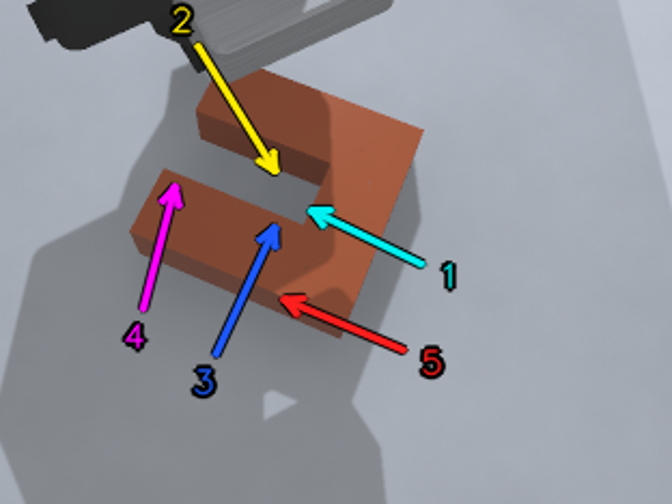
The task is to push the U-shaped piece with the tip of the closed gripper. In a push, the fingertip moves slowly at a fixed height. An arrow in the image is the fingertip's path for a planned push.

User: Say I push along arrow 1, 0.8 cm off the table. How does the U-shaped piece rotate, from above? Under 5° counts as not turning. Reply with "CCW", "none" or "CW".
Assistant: none

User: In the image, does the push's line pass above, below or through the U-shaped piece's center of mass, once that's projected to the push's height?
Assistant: Through it

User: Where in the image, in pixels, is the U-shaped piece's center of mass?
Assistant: [290, 195]

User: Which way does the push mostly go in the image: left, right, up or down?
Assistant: left
